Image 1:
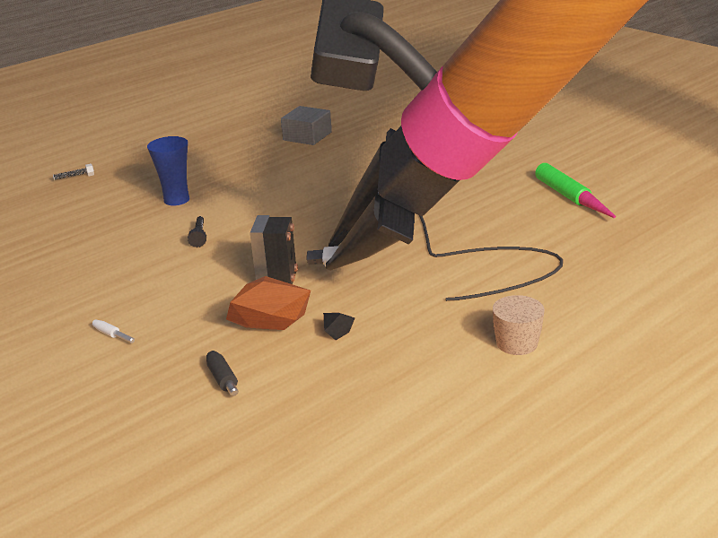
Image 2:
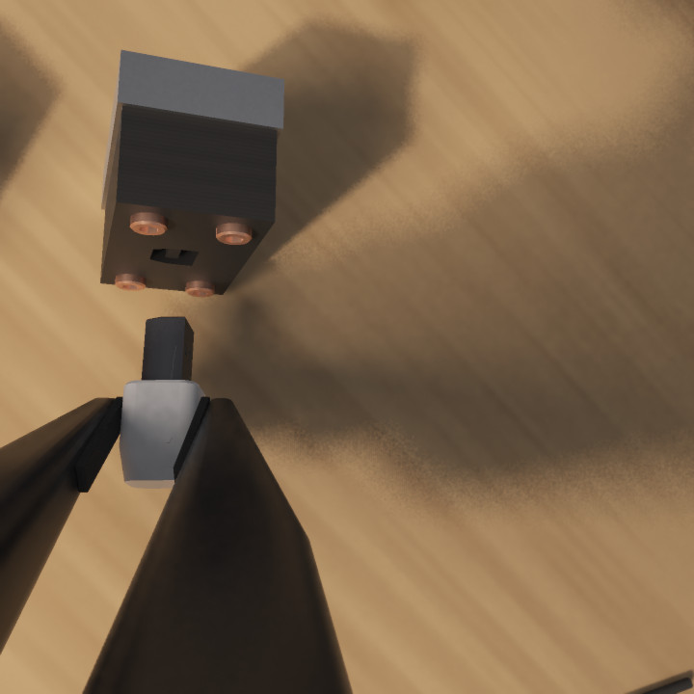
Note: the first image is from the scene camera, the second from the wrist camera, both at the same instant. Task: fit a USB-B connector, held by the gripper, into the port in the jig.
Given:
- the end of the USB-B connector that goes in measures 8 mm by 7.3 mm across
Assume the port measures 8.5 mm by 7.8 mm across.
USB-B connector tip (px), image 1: (307, 258)
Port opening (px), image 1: (291, 253)
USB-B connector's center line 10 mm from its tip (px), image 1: (321, 257)
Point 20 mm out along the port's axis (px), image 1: (319, 253)
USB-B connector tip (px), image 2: (169, 323)
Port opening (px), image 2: (173, 256)
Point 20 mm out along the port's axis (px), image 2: (168, 365)
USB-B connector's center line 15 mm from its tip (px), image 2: (164, 404)
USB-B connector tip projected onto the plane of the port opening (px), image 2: (172, 263)
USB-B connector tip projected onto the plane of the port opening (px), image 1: (291, 258)
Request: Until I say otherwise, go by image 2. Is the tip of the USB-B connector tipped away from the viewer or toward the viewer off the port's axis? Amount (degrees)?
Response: 6 deg away
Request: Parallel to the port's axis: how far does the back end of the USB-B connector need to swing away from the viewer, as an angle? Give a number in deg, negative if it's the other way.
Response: 6
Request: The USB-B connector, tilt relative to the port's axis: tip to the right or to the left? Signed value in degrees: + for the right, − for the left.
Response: 1
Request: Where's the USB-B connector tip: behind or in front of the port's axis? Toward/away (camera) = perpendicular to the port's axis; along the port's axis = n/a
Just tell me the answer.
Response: Behind
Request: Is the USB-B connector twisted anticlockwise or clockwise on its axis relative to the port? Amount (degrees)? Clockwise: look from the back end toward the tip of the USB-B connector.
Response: 20 deg anticlockwise
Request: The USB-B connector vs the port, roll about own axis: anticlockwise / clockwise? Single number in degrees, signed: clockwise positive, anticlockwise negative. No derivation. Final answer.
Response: -20
